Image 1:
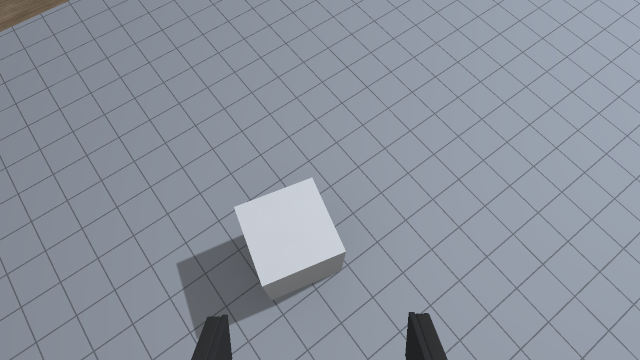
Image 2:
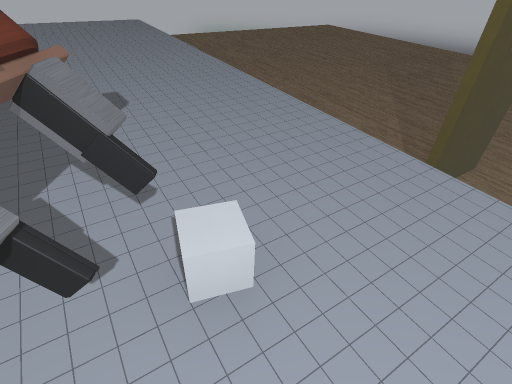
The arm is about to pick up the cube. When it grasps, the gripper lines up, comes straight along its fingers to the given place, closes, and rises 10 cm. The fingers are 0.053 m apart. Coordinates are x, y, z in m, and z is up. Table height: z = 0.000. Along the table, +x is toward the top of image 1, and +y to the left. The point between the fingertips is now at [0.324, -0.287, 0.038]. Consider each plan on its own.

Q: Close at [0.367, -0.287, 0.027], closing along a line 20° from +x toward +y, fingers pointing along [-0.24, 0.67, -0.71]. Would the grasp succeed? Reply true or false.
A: true

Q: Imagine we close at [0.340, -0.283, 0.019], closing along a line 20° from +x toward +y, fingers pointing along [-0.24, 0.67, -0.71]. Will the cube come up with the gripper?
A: No.

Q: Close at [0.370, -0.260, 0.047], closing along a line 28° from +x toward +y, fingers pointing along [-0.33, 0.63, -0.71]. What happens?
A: The fingers miss it, and close on air.

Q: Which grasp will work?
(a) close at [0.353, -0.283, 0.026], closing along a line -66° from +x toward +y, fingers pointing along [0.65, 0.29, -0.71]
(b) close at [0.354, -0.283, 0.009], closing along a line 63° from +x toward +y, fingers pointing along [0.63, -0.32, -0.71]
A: (a)

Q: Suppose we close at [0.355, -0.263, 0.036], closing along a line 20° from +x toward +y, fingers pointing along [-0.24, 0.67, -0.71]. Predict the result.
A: It slips out as the fingers close.

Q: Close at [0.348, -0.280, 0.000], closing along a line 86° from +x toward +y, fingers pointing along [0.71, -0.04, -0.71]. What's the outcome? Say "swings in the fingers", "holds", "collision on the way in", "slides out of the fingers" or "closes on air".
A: collision on the way in

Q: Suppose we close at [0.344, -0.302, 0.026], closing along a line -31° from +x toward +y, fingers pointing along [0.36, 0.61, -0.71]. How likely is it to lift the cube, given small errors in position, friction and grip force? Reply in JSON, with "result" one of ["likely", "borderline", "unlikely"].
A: {"result": "unlikely"}

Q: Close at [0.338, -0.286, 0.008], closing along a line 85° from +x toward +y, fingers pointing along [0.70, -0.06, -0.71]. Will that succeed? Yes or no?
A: No

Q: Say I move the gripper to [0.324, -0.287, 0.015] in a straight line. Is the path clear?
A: Yes.
